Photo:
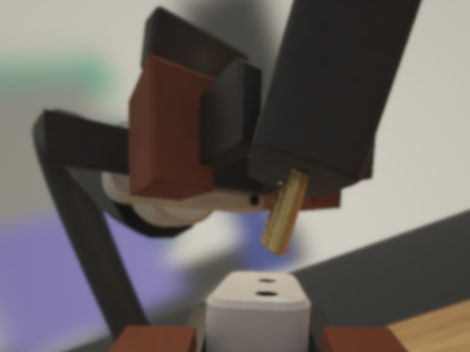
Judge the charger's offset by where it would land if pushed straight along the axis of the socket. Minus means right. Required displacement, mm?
0.6 mm
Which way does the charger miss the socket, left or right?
right
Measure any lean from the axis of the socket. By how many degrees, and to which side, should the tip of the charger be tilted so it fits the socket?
15° to the right
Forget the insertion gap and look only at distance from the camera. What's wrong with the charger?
Too close to the camera.
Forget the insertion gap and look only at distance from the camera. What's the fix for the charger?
Move it away from the camera.
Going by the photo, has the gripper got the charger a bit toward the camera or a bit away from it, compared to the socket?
A bit toward the camera, 12.0 mm.
